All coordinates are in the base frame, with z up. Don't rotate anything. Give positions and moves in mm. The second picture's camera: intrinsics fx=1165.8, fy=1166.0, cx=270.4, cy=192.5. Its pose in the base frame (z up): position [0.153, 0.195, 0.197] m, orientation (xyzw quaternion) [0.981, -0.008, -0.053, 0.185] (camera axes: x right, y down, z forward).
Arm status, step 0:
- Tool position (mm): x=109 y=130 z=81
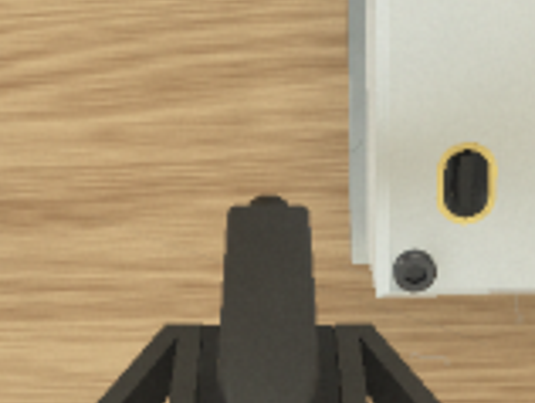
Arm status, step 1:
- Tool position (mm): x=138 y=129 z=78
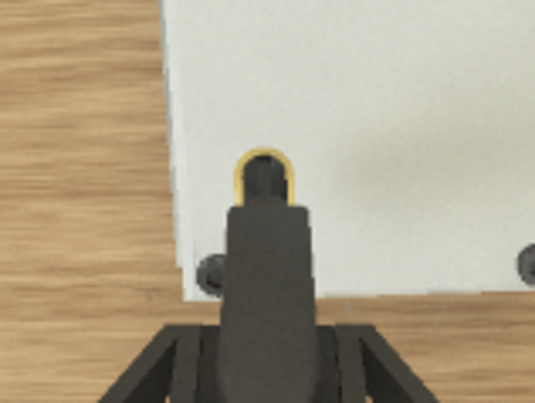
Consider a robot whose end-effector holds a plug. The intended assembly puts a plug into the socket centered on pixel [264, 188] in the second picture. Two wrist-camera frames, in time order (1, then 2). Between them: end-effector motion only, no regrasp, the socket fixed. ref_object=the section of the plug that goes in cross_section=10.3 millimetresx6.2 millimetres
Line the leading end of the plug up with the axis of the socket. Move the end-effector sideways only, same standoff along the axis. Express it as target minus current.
x=-1 y=0 z=0
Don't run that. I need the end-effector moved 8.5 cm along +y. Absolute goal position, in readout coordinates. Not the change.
x=138 y=214 z=78
